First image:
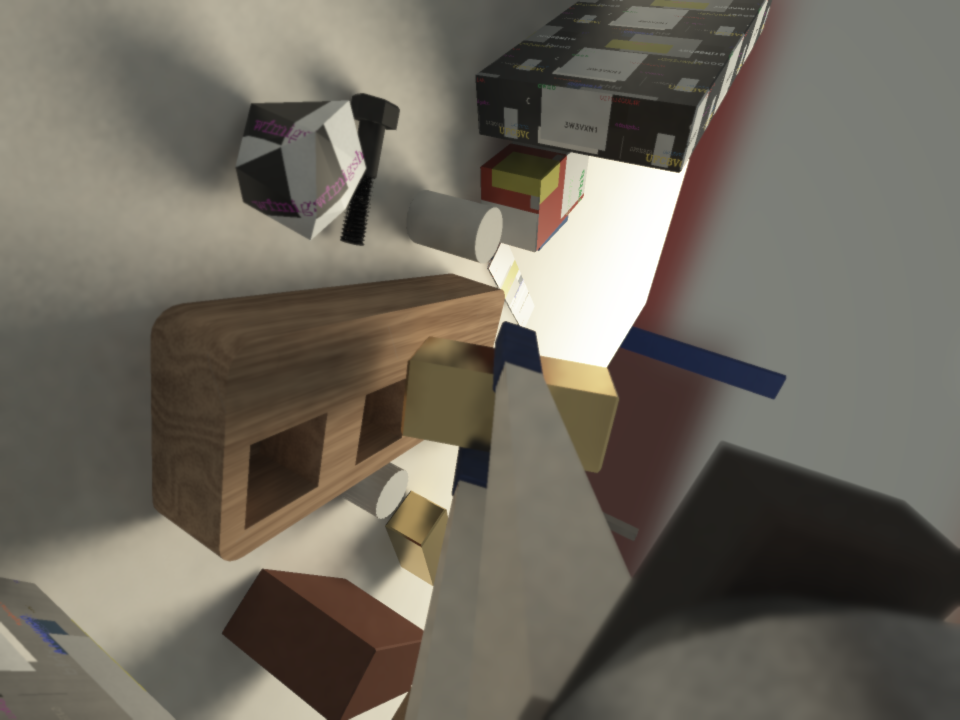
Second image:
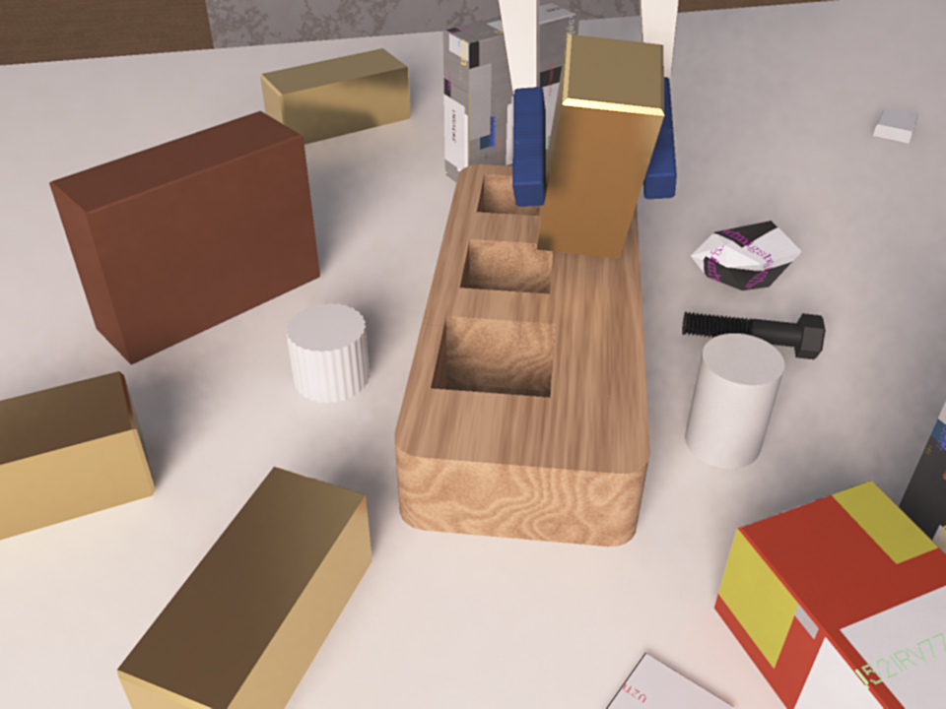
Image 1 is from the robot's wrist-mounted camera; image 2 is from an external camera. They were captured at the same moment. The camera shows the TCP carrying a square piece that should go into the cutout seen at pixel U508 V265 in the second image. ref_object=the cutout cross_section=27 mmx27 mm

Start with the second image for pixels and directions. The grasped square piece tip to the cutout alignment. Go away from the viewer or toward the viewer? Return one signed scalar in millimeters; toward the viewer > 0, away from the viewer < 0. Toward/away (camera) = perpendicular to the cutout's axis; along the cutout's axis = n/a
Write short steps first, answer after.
The second image: tip at (579, 223), cutout at (508, 265)
The first image: tip at (413, 382), cutout at (385, 418)
Let g be the gap along the axis, d the offset away from the second image's camera, and s the offset to the right in the second image
s ≈ 20.9 mm
In the second image it looks 13.4 mm out along the axis: 0.83 g + 0.56 d - 0.02 s = 13.4
In the first image it looks 2.9 mm out along the axis: 0.88 g - 0.4 d - 0.27 s = 2.9
Solving: g = 12.5 mm, d = 6.1 mm
Answer: 6.1

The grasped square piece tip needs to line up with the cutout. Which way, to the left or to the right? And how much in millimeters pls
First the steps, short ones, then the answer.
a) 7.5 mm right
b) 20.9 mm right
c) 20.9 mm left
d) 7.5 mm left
Tip at (579, 223), cutout at (508, 265)
Gap along the axis ≈ 12.5 mm
Pushed straight in, it lands at (576, 257)
Its miss has a component of 67.4 px to the right
Scale that way ≈ 3.23 px/mm
Offset = 67.4 / 3.23 = 20.9 mm
Answer: c

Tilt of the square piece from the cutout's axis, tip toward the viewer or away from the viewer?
Away

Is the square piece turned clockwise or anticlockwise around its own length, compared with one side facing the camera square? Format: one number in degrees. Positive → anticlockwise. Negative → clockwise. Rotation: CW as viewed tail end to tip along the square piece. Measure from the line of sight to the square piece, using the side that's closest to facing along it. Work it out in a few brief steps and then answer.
Across its tip, its midline runs from (542, 219) to (616, 227)
Square to the camera, that would run from (542, 215) to (615, 231)
So it's rolled about 8° anticlockwise
Answer: 8

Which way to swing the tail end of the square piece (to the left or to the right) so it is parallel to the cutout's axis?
Left

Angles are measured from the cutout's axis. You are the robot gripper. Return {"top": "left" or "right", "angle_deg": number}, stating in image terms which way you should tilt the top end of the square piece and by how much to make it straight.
{"top": "left", "angle_deg": 4}

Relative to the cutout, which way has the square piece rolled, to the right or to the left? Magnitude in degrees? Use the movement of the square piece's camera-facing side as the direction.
Right, 1°

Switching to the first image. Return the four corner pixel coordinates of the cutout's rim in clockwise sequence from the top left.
(365, 394), (413, 374), (401, 437), (354, 465)

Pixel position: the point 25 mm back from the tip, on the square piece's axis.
(491, 397)

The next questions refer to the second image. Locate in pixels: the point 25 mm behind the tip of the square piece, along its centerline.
(592, 168)

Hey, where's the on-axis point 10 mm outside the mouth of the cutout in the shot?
(509, 238)

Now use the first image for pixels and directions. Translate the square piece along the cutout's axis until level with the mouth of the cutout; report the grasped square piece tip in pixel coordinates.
(382, 369)

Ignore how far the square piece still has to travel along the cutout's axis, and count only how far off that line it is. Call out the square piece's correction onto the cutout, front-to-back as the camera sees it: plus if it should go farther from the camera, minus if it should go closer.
+16.2 mm

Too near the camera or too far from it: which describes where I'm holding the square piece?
Too near the camera.
